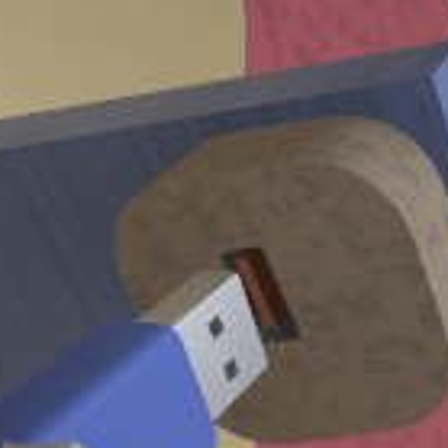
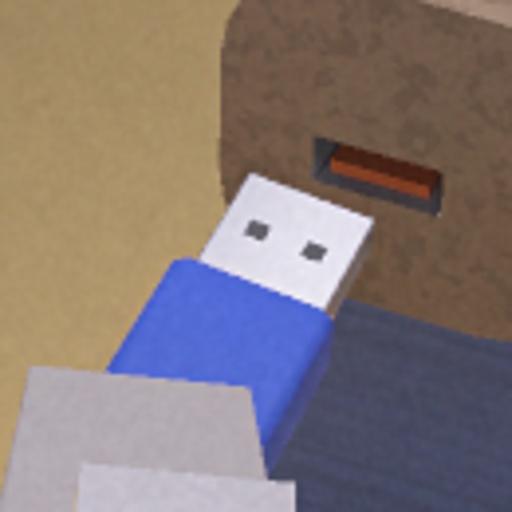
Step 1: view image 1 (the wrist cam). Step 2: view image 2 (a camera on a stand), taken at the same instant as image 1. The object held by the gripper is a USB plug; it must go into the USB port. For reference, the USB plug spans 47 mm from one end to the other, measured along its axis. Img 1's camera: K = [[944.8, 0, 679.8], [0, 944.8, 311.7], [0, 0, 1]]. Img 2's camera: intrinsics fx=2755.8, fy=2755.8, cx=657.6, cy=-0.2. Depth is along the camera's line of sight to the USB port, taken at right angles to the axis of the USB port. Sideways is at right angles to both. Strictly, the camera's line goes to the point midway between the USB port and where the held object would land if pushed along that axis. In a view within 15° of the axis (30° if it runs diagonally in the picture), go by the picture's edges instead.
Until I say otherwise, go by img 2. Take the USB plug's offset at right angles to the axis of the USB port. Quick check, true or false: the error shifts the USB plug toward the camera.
True
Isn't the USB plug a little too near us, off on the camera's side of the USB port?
Yes
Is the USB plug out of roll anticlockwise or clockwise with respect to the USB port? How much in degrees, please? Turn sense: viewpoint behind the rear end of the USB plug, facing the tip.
7° clockwise
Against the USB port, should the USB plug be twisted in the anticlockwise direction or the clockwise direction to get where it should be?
anticlockwise
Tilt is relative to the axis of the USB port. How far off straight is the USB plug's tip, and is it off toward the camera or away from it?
10°, toward the camera
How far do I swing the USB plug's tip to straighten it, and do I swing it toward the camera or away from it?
10°, away from the camera
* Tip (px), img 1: [236, 318]
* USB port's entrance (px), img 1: [261, 296]
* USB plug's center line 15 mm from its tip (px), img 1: [144, 401]
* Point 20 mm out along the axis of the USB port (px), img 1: [183, 394]
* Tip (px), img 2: [310, 210]
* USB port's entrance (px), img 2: [377, 176]
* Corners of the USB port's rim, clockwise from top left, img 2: [313, 134], [443, 172], [440, 217], [311, 180]
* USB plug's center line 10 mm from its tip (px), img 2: [263, 293]
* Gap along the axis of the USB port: 0.9 cm
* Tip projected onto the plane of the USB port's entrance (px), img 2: [353, 151]
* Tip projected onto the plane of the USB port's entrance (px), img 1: [269, 276]
